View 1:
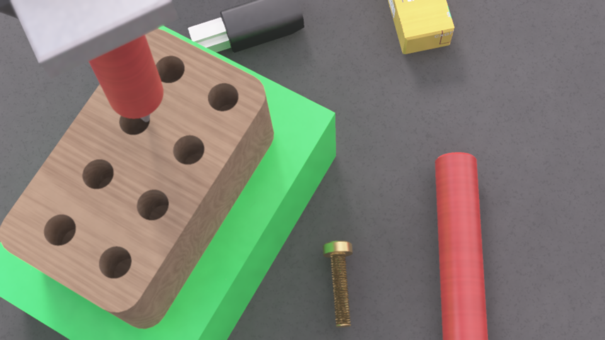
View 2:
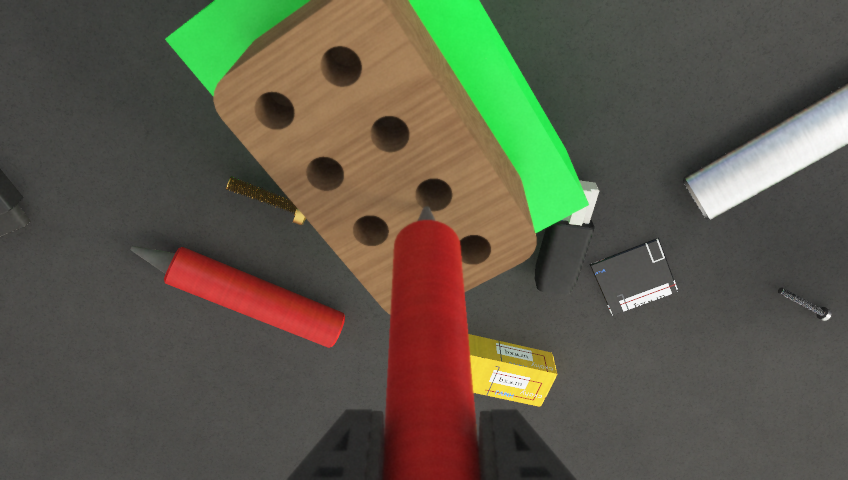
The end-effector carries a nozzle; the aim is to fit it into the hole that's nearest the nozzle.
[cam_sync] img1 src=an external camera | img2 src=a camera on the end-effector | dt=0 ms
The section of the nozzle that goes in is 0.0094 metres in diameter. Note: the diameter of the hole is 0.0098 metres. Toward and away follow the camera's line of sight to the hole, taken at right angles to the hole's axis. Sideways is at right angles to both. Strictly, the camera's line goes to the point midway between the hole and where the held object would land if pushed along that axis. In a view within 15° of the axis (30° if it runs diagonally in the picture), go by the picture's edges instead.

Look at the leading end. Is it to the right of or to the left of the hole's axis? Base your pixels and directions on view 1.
Right
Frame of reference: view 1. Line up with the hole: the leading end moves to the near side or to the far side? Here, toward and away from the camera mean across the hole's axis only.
Far side
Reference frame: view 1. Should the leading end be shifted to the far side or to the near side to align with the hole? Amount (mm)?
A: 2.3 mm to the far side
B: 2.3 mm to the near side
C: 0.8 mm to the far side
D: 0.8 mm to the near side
A
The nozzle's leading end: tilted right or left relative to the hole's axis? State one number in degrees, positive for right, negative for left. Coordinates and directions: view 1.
-3.7
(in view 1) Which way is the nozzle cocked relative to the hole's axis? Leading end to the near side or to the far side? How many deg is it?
0.7° to the near side
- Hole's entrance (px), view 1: [134, 120]
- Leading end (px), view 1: [146, 119]
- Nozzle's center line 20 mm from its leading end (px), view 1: [134, 89]
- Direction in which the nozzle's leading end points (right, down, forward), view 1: [0.00, 0.37, 0.93]
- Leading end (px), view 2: [426, 209]
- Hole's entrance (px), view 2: [433, 195]
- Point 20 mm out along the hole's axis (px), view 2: [434, 234]
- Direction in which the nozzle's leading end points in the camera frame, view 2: [-0.02, -0.57, 0.82]
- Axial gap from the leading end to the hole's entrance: 1.2 mm
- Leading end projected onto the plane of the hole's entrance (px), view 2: [426, 207]
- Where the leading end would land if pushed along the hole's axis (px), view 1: [147, 120]
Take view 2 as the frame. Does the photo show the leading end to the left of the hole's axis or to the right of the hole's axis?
Left
